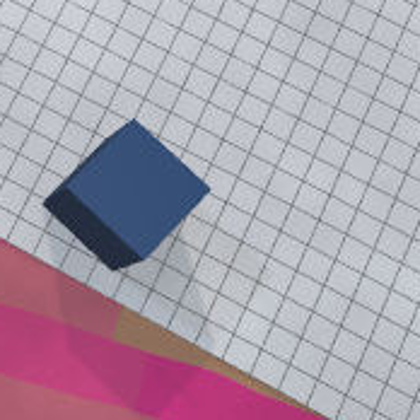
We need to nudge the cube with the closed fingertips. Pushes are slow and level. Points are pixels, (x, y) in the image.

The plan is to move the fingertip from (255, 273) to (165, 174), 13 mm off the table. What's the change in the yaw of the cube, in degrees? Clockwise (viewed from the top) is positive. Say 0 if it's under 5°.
-44
